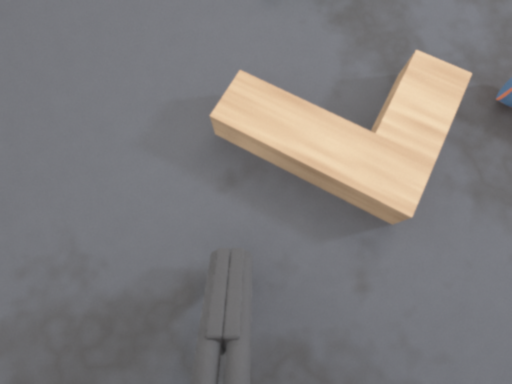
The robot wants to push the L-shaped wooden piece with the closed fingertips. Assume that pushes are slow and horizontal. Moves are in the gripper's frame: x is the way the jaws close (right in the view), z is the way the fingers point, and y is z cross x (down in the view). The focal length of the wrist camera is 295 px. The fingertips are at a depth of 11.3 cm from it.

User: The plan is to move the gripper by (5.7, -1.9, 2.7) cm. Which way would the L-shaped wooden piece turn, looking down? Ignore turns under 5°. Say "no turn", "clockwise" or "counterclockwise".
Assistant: counterclockwise

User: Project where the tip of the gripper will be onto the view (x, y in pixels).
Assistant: (371, 177)

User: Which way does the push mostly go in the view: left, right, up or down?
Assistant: right
